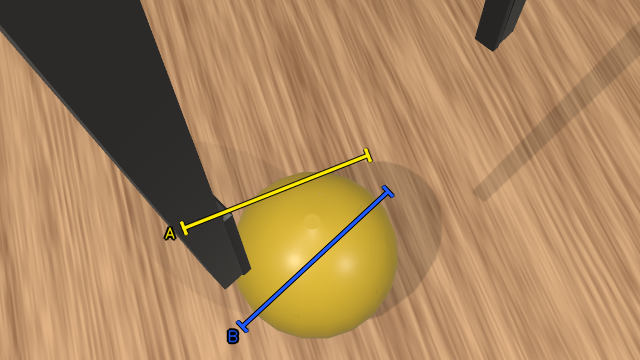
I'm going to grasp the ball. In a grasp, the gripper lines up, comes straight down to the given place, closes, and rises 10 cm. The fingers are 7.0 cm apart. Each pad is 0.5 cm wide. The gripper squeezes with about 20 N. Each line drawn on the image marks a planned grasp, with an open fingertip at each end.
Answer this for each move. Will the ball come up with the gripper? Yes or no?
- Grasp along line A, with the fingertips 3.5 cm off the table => No
